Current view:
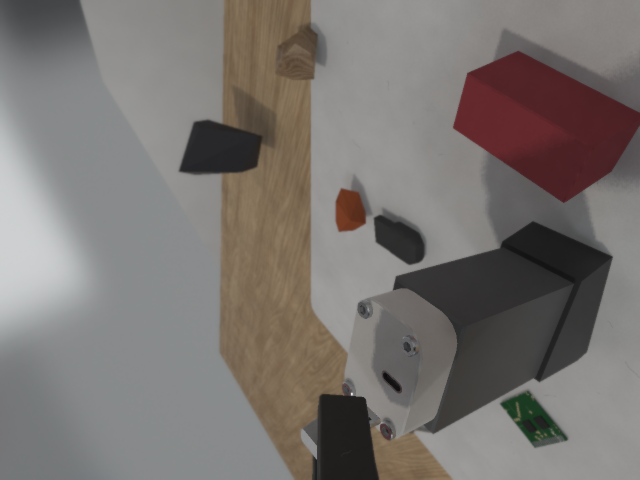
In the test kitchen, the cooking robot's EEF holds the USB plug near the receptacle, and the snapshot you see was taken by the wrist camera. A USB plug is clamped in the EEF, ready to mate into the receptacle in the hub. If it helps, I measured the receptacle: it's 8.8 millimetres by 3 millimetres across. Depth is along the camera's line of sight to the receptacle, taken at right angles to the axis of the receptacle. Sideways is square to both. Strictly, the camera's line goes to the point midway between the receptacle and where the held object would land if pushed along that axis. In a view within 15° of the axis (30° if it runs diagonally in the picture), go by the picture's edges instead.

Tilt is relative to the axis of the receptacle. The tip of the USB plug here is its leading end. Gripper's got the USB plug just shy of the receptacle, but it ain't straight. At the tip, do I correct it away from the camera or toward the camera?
Away

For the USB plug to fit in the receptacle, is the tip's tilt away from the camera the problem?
No

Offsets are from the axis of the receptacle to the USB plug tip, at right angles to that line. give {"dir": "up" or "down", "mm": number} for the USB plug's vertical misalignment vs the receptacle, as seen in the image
{"dir": "down", "mm": 6.8}

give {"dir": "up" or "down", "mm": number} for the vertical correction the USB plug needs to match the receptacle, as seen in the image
{"dir": "up", "mm": 6.8}

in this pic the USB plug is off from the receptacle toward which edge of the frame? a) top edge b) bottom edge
b

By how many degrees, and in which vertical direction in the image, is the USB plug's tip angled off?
2° up

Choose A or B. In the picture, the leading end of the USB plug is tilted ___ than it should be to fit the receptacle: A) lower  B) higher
B

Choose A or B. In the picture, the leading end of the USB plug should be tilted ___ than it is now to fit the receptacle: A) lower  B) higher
A
